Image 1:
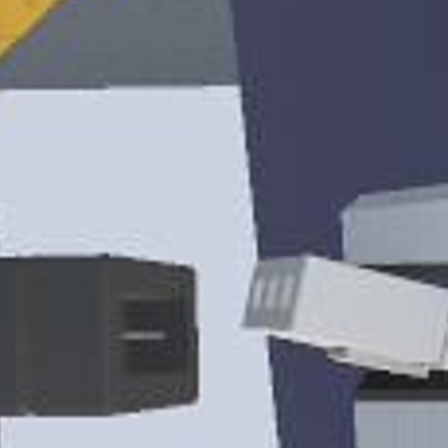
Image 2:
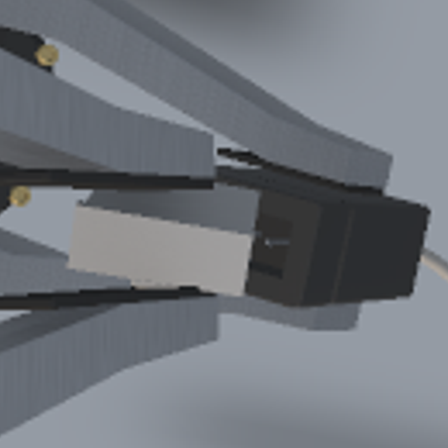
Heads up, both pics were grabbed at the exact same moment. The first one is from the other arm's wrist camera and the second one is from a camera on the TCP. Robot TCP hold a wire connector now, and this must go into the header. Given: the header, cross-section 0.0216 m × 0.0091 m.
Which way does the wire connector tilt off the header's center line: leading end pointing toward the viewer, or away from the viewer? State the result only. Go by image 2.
away
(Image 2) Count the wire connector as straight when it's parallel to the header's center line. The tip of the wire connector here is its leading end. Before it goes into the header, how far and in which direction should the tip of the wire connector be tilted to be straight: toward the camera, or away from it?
29° toward the camera
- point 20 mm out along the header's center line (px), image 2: x=145, y=233
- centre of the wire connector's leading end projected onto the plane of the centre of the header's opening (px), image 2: x=238, y=206
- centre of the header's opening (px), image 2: x=230, y=233
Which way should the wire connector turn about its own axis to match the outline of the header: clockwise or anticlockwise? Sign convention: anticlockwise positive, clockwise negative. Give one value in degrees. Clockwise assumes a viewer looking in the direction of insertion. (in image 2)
+2
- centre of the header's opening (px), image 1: x=157, y=335
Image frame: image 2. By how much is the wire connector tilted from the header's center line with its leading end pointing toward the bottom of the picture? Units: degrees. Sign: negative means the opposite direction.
-19
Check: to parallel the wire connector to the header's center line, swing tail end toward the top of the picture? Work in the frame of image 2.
yes
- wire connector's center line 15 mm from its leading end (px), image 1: x=390, y=321
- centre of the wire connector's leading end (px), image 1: x=271, y=293
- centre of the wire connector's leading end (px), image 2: x=183, y=204
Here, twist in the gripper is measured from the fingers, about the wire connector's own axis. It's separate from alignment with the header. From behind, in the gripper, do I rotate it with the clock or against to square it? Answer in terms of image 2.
against
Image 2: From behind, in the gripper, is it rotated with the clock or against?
with
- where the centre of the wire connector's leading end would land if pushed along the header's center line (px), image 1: x=158, y=295
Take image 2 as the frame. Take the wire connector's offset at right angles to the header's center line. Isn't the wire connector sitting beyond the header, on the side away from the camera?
No
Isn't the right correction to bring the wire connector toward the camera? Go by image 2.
No
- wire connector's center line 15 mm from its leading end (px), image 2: x=166, y=239
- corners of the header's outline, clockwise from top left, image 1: x=121, y=293, x=187, y=298, x=188, y=372, x=122, y=376
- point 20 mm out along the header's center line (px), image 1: x=324, y=332
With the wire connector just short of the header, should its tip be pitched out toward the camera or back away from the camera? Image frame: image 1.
Back away from the camera
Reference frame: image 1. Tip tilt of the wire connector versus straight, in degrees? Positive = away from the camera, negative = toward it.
-32°
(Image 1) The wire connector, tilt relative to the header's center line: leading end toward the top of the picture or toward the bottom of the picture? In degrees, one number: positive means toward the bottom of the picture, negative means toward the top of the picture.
-13
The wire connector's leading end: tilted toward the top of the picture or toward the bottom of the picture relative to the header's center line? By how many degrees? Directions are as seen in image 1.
up, 13 degrees
